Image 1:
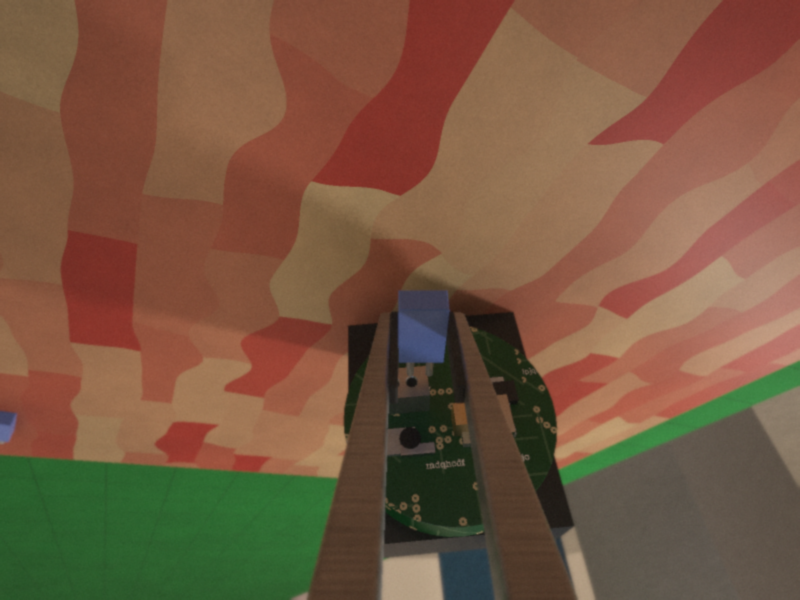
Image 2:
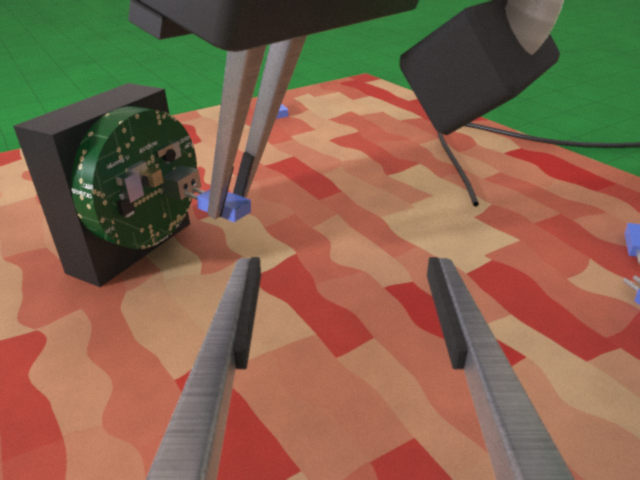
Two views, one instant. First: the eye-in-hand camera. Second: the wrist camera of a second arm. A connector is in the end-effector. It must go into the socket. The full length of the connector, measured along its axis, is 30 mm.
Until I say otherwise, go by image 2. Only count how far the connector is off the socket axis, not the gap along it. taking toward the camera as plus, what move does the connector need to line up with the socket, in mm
-4 mm
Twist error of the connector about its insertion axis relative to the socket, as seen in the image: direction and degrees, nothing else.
clockwise 4°
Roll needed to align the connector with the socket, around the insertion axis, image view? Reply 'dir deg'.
ccw 4
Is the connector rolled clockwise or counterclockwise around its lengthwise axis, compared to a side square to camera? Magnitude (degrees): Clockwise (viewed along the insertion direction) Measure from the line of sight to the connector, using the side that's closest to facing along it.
counterclockwise, 34°
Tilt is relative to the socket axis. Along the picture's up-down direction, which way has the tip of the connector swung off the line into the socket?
Upward
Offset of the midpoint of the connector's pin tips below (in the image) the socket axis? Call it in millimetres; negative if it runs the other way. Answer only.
3
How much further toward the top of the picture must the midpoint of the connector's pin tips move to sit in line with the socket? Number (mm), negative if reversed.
3
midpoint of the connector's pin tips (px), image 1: (419, 373)
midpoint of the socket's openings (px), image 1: (402, 382)
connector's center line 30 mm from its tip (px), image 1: (423, 299)
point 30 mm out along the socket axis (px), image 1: (398, 320)
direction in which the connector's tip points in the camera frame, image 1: [0.00, 0.67, 0.74]
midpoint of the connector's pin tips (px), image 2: (189, 191)
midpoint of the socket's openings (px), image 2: (189, 184)
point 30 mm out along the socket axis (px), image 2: (243, 197)
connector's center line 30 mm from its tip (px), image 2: (243, 211)
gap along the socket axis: 4 mm
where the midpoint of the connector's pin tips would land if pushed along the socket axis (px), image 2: (183, 189)
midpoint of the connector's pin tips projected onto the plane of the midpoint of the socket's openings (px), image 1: (419, 379)
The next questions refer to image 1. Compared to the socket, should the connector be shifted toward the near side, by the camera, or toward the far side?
Toward the near side, 1 mm.
